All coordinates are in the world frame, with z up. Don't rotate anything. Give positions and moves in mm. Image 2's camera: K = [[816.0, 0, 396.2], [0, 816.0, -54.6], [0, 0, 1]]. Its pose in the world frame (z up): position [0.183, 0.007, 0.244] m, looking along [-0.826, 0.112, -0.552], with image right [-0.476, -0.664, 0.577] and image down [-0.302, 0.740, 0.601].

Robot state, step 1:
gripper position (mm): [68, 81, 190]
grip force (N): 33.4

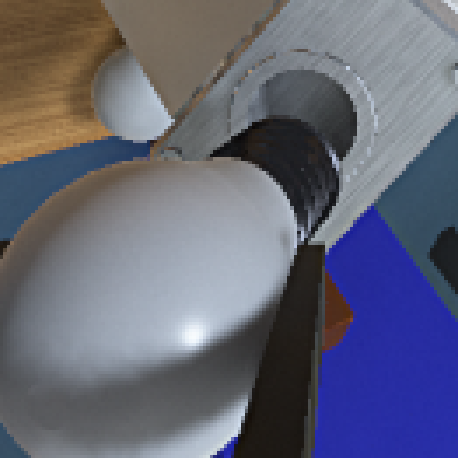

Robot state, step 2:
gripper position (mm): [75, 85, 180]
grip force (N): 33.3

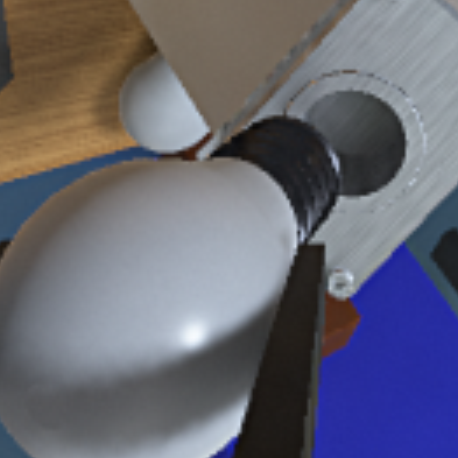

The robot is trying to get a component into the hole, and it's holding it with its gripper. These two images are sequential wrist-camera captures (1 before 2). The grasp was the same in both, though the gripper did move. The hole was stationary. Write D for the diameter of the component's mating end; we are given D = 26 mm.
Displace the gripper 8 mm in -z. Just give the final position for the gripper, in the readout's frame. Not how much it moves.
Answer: [75, 85, 172]
